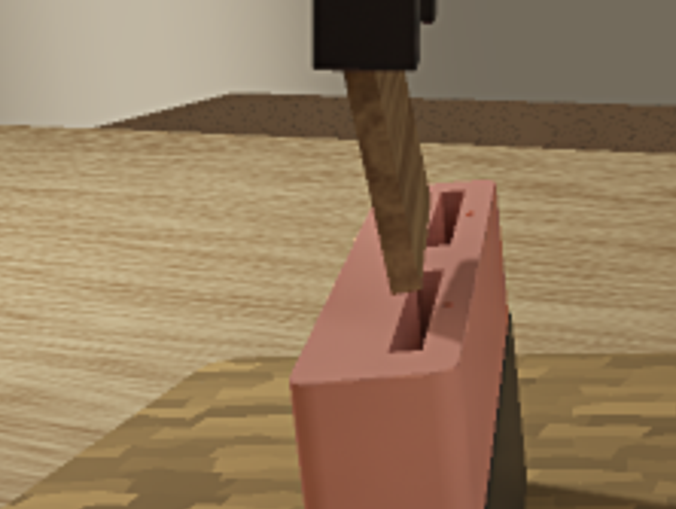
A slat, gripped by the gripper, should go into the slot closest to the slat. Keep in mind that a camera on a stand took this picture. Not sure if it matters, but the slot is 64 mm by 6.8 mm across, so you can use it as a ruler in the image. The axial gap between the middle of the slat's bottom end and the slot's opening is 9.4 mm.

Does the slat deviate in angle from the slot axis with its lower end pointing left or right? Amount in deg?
6° right

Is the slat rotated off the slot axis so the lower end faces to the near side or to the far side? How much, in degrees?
5° to the far side

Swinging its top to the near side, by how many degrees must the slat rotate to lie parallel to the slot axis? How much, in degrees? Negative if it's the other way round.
-5

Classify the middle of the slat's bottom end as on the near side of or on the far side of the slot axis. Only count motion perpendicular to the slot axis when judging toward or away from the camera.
Far side

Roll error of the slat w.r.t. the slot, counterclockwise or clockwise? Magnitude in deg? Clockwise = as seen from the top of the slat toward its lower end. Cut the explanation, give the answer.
2° counterclockwise
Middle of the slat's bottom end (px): (412, 244)
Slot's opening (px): (418, 308)
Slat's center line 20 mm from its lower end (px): (394, 158)
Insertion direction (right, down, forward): [0.07, 0.98, 0.21]
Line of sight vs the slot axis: 75°
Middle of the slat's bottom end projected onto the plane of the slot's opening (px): (417, 285)
